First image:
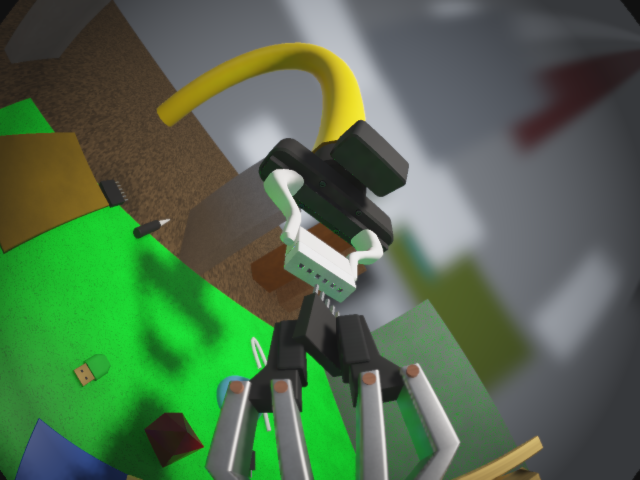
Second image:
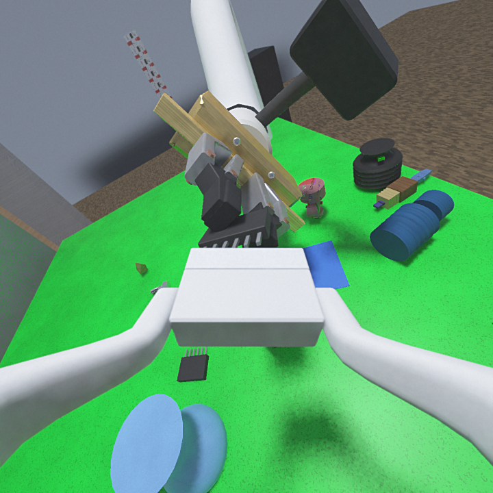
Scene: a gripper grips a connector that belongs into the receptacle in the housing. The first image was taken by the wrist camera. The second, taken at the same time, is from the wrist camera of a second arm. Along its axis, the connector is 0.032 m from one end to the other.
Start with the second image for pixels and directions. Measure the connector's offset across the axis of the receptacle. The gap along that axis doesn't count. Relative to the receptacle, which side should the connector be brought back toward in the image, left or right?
Right

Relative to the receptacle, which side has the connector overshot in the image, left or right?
Left

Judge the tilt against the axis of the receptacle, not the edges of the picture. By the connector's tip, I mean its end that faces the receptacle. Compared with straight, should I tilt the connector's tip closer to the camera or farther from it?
Farther from the camera.

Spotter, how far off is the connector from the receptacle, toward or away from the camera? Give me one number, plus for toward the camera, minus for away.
-3.8 mm

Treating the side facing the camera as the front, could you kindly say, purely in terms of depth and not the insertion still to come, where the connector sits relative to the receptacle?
Behind it

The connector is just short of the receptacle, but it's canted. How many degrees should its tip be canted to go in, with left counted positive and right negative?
-7.8°
